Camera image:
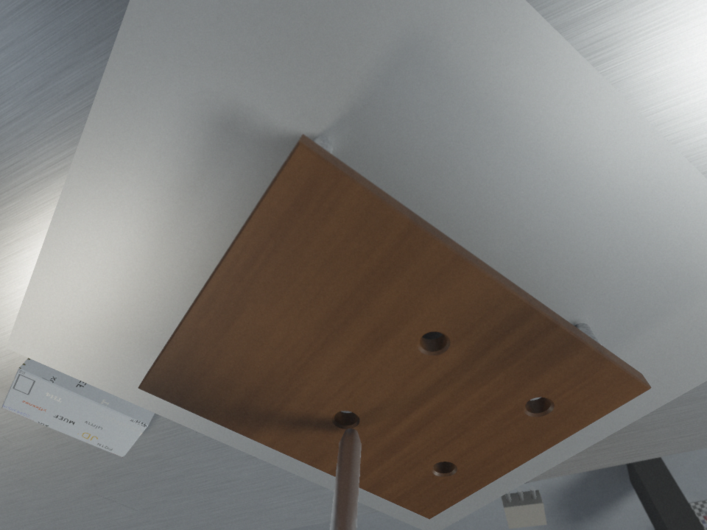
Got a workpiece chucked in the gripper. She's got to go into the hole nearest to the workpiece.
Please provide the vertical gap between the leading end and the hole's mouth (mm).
2.0
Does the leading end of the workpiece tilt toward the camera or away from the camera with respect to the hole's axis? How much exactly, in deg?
2° away
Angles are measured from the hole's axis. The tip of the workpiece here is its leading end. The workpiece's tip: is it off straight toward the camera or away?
Away, by 2°.
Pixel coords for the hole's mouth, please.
(345, 420)
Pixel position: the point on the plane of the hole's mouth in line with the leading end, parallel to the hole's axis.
(351, 426)
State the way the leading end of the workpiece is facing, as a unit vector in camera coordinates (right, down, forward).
[0.07, -0.51, 0.86]
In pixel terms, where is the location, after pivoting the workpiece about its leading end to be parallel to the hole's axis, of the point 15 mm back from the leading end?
(347, 489)
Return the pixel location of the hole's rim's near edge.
(346, 412)
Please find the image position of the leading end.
(351, 432)
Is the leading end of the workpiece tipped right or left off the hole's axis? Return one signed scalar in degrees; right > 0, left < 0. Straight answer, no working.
1
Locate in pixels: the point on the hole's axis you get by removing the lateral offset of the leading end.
(345, 426)
